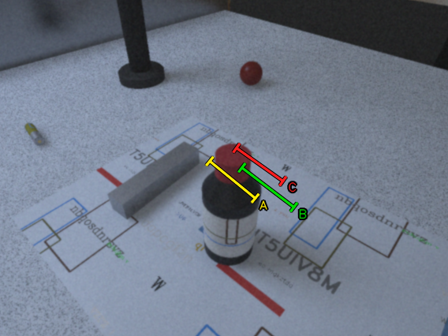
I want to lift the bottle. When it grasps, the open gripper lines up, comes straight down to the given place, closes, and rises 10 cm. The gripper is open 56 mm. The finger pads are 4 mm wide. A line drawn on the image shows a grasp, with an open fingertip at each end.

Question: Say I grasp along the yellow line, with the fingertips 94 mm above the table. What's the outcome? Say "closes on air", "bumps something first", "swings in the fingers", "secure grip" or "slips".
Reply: secure grip
